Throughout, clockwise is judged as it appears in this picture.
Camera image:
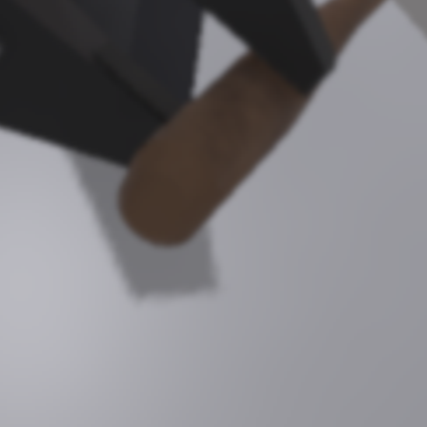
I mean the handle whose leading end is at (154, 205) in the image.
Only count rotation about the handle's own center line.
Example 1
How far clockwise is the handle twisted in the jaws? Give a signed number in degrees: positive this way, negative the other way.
-13.6
